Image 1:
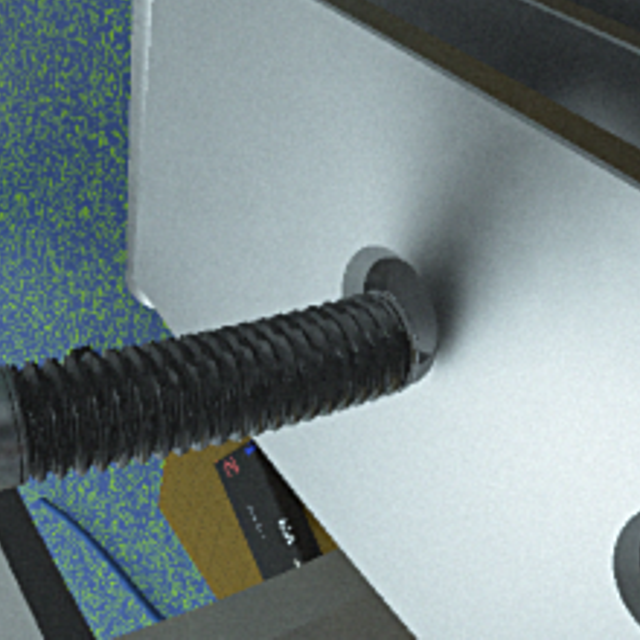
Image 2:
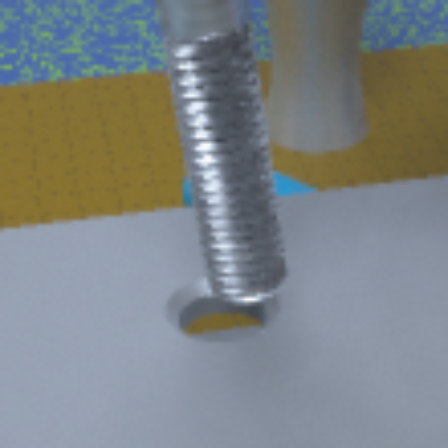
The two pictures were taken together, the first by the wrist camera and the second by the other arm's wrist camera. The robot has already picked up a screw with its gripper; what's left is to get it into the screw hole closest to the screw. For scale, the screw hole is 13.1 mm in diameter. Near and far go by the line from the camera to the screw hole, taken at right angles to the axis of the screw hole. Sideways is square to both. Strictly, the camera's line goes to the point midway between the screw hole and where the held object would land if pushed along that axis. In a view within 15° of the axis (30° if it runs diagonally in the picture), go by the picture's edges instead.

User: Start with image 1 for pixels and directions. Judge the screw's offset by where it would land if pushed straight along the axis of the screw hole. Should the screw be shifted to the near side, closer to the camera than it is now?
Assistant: No
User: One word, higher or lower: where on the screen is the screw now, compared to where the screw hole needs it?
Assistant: lower
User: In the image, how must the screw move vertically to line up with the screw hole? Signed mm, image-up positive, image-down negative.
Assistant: +2.6 mm
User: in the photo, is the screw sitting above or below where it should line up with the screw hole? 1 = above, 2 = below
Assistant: 2
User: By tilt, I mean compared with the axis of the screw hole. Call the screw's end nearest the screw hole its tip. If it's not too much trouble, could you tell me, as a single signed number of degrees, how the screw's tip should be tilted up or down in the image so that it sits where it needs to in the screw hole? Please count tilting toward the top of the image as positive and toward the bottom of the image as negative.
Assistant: +5°
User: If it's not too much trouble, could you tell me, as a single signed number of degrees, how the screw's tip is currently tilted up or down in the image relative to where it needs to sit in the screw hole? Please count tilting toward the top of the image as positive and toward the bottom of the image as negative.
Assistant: -5°
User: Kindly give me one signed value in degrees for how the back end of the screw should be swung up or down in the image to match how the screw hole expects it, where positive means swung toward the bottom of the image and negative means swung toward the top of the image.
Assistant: +5°
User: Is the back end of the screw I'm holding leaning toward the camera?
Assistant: No.
